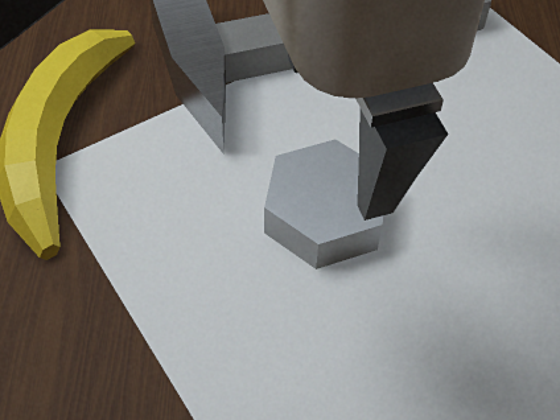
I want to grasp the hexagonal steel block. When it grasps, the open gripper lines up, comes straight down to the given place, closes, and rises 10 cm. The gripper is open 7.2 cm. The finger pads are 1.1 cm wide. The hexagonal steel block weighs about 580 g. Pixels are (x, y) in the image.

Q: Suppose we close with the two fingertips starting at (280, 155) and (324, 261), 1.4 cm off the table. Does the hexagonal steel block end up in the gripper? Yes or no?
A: Yes
